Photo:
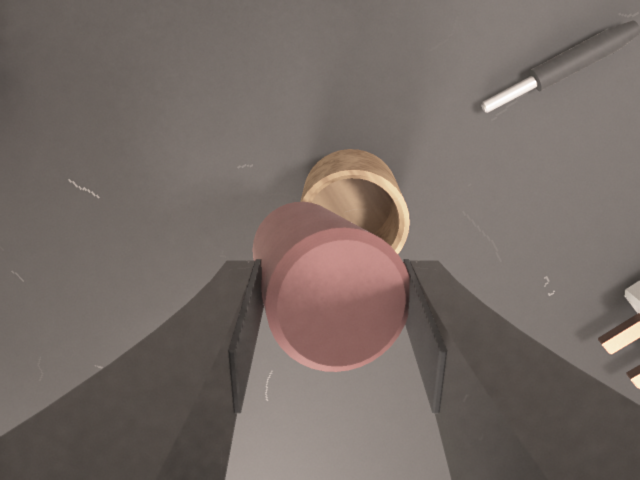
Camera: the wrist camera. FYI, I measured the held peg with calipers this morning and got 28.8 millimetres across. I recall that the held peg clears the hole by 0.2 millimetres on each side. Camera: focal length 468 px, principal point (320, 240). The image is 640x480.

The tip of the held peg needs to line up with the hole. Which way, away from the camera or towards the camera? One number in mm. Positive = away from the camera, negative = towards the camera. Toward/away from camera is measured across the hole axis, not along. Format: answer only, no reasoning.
-6.0
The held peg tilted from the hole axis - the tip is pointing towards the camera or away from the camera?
Away
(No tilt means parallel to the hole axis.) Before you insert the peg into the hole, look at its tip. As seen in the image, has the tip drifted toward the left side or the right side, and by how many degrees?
The left side, 12 degrees
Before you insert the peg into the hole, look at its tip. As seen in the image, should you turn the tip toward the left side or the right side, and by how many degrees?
The right side, 12 degrees
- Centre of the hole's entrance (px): (352, 225)
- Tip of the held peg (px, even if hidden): (300, 248)
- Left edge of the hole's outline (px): (305, 222)
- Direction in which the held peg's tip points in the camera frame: [-0.19, -0.17, 0.97]
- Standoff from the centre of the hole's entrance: 6.7 mm
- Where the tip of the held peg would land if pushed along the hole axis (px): (301, 240)
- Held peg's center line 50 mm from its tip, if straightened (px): (281, 345)
